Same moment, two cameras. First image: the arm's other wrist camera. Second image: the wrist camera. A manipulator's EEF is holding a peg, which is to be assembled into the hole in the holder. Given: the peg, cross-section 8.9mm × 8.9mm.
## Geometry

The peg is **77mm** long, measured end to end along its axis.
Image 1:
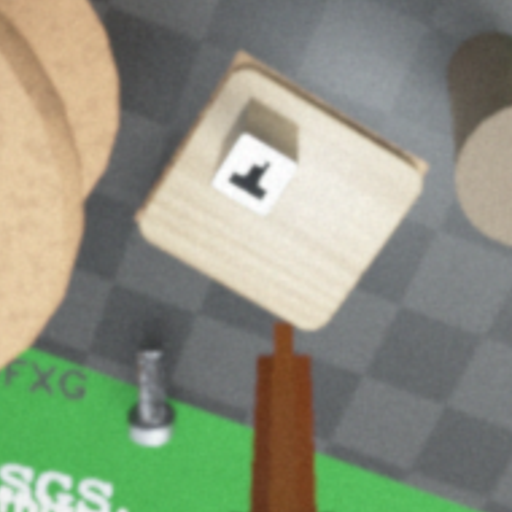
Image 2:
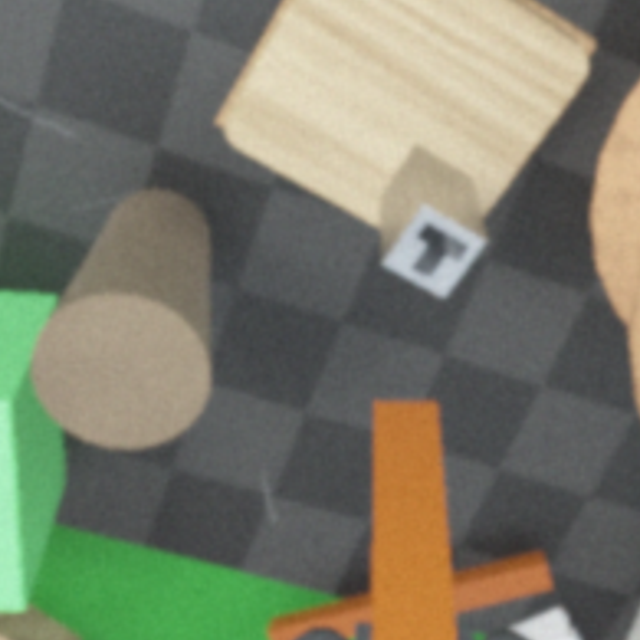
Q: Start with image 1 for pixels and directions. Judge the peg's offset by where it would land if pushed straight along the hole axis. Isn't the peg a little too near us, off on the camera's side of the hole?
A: No
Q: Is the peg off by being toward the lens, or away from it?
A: Away from the lens, 4.7 mm.
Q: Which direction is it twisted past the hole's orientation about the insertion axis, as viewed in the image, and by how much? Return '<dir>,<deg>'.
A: counterclockwise,31.8
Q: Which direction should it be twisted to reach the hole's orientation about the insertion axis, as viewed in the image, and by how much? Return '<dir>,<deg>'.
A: clockwise,31.8
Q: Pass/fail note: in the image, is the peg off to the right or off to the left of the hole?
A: Off to the right
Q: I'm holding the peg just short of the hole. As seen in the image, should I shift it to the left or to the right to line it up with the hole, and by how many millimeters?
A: To the left, 8.6 mm
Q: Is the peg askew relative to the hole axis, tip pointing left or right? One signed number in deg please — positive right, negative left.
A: -1.2
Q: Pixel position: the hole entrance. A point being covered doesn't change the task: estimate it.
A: x=254, y=175
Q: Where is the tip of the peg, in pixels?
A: x=283, y=346
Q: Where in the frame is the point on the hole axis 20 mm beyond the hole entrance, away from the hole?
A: x=249, y=209
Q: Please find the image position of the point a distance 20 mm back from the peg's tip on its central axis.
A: x=283, y=423
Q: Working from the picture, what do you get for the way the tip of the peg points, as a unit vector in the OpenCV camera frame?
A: [0.02, -0.32, 0.95]
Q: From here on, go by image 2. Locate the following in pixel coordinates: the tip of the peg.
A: x=405, y=427
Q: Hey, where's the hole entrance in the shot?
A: x=434, y=254
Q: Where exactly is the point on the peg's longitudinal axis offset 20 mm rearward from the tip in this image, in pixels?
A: x=408, y=512
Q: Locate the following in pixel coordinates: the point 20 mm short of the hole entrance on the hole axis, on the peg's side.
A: x=440, y=304
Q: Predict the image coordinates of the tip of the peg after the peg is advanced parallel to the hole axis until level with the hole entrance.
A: x=392, y=228
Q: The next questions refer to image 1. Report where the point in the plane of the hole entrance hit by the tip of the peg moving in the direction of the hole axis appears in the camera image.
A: x=289, y=198
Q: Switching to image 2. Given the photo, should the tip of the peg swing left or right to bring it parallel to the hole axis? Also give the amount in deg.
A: left, 0.8°
